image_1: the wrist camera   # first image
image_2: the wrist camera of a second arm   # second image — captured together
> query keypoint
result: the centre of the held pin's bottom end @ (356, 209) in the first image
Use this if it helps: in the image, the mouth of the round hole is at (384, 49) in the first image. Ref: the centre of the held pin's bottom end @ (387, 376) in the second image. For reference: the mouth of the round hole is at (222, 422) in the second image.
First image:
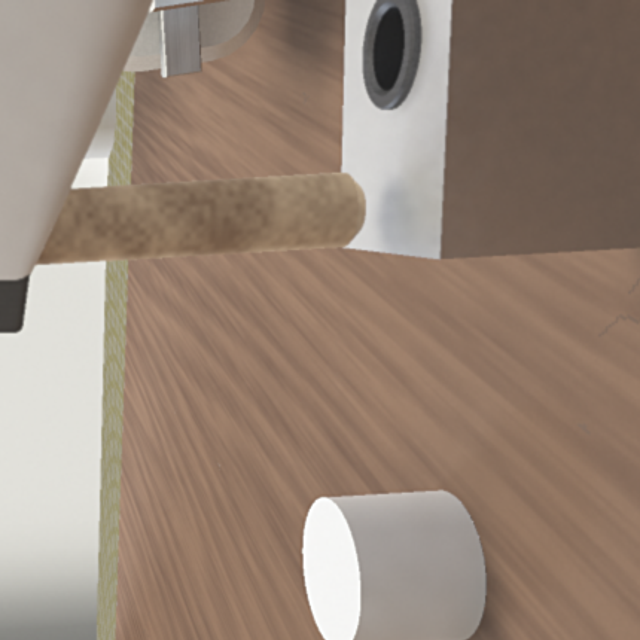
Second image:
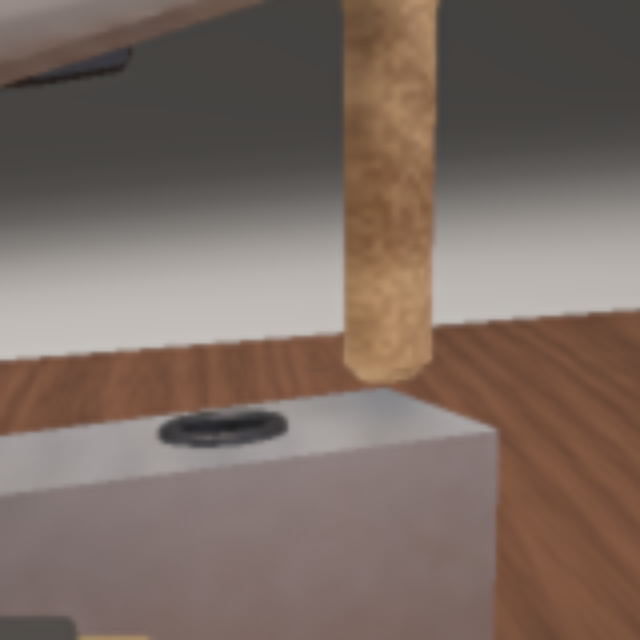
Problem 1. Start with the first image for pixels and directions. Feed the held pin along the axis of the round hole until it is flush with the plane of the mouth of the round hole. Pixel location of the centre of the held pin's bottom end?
(378, 207)
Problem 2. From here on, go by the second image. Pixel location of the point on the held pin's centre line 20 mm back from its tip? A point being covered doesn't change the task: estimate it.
(388, 221)
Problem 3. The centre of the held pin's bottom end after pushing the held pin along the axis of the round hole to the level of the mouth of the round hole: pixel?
(387, 401)
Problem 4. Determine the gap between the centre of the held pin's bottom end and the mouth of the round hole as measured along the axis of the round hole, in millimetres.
3.4
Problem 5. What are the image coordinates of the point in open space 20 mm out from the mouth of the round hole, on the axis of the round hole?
(215, 268)
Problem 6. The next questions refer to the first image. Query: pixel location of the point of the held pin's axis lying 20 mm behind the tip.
(227, 216)
